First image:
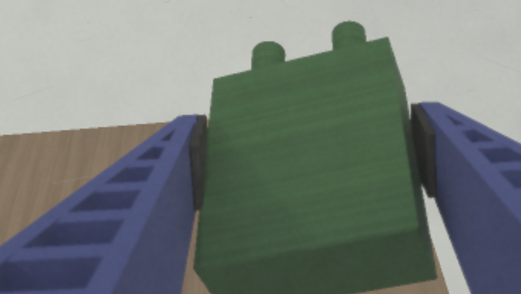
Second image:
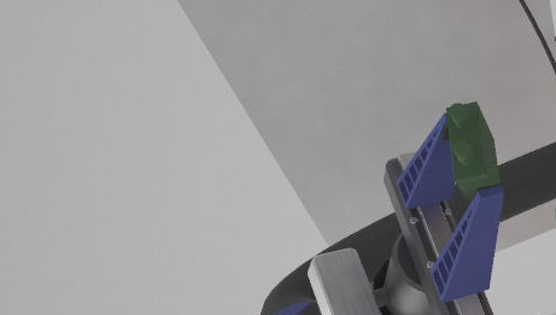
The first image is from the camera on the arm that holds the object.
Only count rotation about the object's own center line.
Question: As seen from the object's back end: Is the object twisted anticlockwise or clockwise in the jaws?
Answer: Anticlockwise

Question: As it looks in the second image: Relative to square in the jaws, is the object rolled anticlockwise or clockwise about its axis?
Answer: Clockwise

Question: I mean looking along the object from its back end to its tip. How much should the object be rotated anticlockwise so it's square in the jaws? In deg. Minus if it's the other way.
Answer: -16

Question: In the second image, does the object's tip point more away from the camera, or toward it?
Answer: Toward
